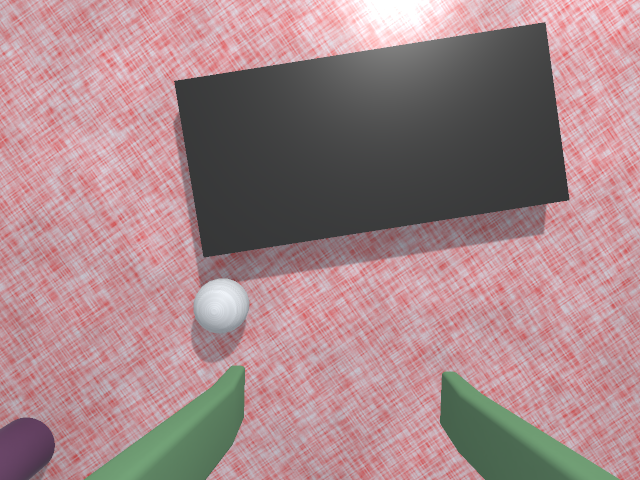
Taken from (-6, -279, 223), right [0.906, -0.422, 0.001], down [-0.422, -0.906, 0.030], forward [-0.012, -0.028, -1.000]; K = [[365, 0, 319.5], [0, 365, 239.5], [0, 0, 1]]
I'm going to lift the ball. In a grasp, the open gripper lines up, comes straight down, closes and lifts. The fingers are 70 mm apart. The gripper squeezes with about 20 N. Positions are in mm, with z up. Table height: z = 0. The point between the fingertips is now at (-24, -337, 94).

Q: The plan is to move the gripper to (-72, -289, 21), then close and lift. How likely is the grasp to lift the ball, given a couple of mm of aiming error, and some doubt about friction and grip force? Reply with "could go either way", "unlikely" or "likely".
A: could go either way

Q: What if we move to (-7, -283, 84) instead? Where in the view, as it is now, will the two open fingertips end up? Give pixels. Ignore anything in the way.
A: (228, 235) and (413, 240)

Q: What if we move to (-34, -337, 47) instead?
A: (245, 359) and (389, 363)

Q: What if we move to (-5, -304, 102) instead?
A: (249, 293) and (460, 299)

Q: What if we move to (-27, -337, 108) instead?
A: (226, 417) and (447, 423)

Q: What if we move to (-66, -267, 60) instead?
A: (106, 260) and (264, 264)

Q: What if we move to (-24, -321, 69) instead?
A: (240, 332) and (405, 337)

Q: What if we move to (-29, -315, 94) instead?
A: (205, 344) and (403, 350)
